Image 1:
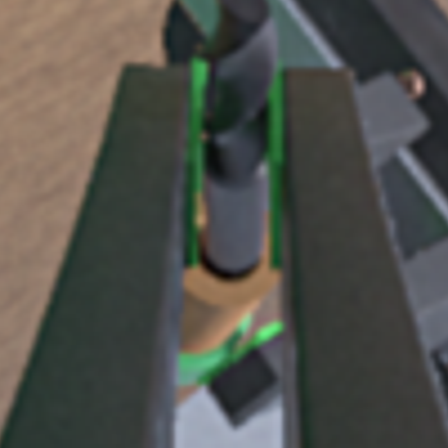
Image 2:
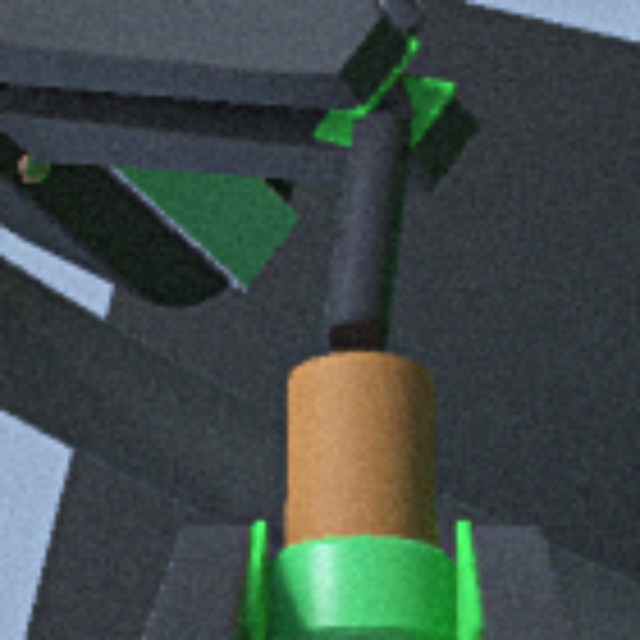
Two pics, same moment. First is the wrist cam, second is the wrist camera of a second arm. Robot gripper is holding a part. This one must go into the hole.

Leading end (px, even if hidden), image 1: [234, 242]
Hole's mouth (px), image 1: [226, 246]
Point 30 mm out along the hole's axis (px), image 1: [325, 126]
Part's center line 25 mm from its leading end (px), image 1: [235, 161]
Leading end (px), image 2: [354, 339]
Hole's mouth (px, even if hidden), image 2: [362, 381]
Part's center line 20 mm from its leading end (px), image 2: [376, 181]
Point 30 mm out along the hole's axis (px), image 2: [362, 82]
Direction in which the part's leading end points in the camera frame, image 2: [-0.10, 0.79, -0.61]
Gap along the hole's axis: 4.4 mm
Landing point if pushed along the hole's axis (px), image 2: [354, 386]
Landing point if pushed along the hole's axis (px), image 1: [222, 257]
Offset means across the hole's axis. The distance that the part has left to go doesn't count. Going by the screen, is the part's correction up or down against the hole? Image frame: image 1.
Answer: The correction is up on the screen.
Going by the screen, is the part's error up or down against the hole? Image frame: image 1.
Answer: The error is down on the screen.
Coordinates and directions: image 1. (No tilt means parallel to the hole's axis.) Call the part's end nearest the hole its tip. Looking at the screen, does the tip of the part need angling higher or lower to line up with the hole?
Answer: Lower
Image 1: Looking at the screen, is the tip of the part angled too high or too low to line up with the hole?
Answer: Too high
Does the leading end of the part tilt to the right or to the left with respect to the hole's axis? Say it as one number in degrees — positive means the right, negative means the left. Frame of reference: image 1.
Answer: 16.5
